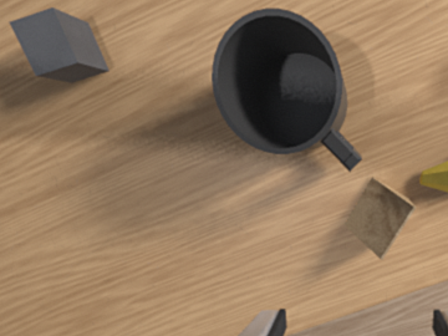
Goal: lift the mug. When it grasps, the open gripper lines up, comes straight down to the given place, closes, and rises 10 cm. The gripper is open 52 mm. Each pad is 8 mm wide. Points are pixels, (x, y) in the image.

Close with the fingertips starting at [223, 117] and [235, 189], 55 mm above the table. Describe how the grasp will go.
The fingers miss it, and close on air.
